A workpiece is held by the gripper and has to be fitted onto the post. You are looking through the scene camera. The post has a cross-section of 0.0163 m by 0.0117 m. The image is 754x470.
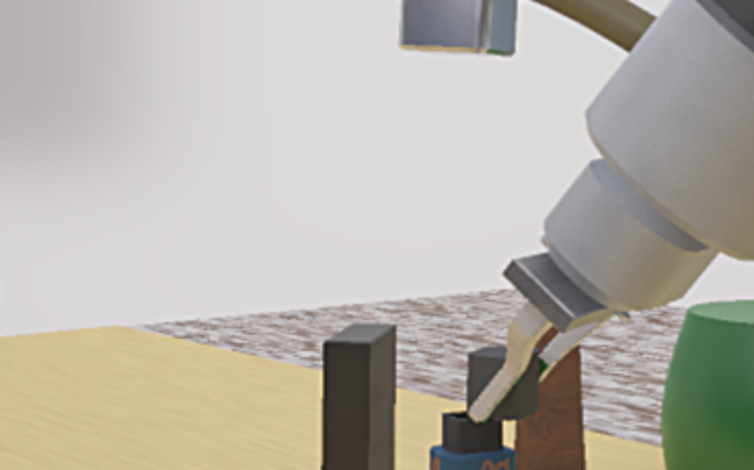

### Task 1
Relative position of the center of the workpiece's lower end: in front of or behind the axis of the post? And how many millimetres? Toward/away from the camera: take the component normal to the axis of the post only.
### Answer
Unclear from this view: probably between 15.0 mm in front and 2.0 mm in front. I'd look again from closer, or from another side.
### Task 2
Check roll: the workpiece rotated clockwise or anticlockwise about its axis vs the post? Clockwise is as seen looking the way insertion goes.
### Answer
anticlockwise
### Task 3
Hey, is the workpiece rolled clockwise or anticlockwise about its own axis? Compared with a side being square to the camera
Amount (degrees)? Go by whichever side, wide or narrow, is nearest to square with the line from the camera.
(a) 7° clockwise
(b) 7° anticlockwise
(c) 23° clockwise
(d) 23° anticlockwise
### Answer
c
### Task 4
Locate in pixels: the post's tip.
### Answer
x=472, y=414
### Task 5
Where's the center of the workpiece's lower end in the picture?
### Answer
x=503, y=413
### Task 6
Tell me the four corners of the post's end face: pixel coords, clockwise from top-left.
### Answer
x=439, y=412, x=487, y=408, x=505, y=415, x=457, y=420
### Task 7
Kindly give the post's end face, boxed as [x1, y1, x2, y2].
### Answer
[439, 408, 505, 420]
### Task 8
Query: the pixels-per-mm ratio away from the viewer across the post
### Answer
0.7
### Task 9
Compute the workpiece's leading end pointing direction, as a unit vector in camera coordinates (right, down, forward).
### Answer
[-0.01, 0.99, -0.11]
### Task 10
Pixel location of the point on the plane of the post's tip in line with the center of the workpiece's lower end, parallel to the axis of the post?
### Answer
x=503, y=419
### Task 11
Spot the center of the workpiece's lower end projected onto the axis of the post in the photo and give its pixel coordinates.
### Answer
x=472, y=407
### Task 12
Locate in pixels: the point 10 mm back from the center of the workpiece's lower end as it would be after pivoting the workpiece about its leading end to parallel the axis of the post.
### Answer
x=503, y=378
